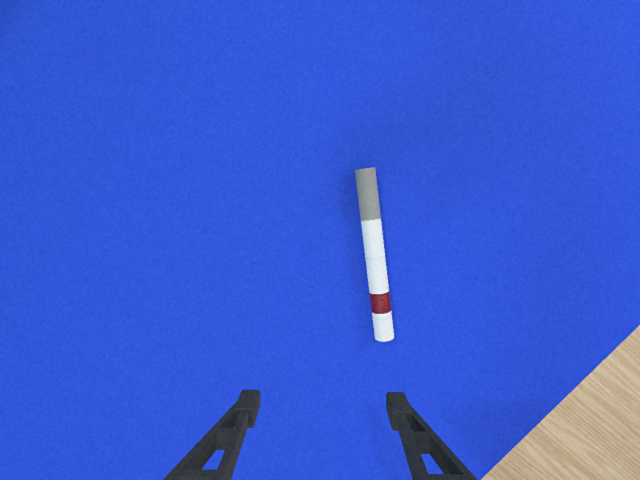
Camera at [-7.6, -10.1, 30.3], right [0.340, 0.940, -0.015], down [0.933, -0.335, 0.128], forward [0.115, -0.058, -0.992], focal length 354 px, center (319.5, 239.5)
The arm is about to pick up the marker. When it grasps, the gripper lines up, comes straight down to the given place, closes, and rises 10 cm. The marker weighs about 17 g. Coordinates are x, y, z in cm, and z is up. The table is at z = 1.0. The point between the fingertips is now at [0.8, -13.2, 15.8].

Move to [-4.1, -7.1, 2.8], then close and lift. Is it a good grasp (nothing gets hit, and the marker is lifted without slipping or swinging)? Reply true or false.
false

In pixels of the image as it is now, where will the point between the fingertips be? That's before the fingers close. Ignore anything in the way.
[377, 223]
